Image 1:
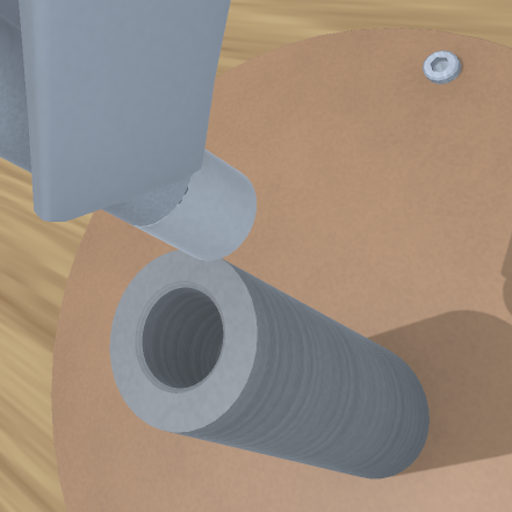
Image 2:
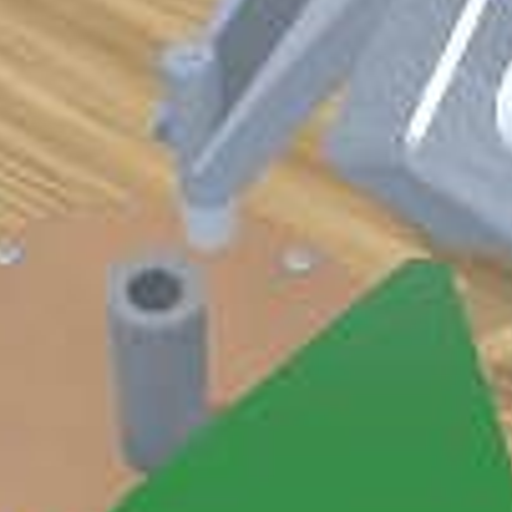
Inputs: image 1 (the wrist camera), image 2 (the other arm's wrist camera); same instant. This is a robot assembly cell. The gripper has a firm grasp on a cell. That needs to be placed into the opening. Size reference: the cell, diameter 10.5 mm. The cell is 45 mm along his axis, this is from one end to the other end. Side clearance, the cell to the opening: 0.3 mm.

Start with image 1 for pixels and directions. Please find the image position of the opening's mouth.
(178, 335)
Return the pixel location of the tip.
(217, 214)
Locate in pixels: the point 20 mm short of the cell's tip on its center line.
(88, 139)
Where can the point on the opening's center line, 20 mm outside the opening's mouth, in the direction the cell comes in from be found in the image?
(64, 290)
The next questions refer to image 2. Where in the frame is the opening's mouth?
(155, 288)
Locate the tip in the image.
(212, 232)
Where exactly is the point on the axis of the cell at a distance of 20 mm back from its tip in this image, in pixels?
(201, 157)
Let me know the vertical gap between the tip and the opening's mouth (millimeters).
7.0
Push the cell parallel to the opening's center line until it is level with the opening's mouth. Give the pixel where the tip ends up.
(212, 255)
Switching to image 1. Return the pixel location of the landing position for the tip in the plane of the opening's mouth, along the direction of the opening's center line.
(249, 234)
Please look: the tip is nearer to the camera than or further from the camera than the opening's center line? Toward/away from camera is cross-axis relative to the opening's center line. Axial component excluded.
nearer
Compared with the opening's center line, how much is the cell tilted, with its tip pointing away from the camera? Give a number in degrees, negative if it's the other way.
-6.5
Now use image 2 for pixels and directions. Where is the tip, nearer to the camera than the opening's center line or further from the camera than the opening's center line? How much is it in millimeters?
8.1 mm further
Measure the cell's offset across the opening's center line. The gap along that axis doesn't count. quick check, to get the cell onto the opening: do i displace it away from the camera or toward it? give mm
toward the camera, 8.1 mm
